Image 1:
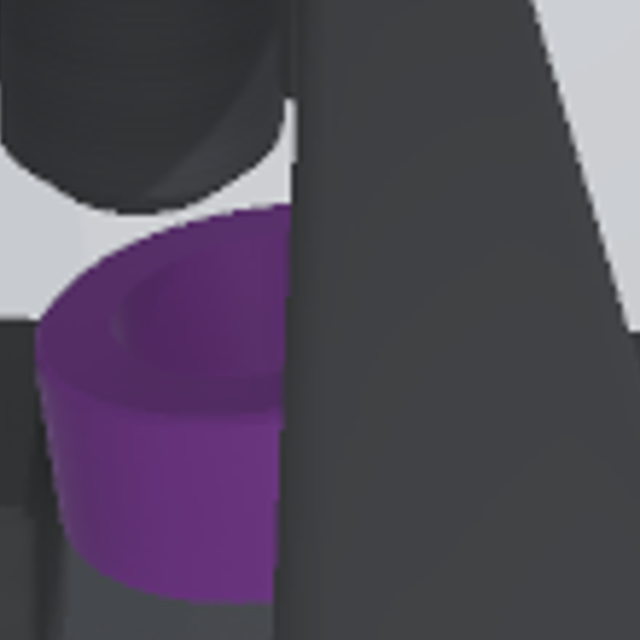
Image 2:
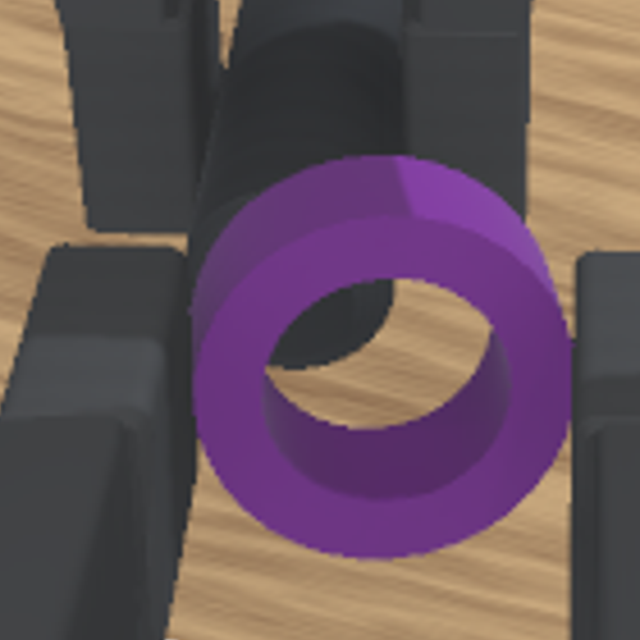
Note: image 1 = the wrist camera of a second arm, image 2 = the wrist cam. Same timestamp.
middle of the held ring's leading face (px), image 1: (262, 303)
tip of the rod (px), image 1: (140, 165)
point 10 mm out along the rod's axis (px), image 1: (141, 382)
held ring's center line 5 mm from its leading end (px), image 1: (279, 419)
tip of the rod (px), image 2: (285, 302)
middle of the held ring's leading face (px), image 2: (373, 322)
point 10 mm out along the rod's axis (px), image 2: (266, 416)
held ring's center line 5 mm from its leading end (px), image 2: (382, 367)
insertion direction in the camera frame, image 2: [0.01, -0.51, 0.86]
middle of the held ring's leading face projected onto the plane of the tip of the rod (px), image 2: (379, 269)
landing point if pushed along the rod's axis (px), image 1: (263, 196)
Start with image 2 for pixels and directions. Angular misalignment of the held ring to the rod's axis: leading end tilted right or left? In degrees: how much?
left, 7°
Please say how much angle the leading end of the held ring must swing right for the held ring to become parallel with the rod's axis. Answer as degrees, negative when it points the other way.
+7
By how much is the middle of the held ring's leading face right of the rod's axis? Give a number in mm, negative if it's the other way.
+4.5
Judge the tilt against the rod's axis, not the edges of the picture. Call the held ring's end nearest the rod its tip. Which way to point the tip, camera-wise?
Toward the camera.
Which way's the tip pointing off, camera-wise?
Away from the camera.
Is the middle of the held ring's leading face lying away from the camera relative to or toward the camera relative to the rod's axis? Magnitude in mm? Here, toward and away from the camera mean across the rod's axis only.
toward, 2.7 mm
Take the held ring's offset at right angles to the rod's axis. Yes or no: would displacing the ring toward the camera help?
No
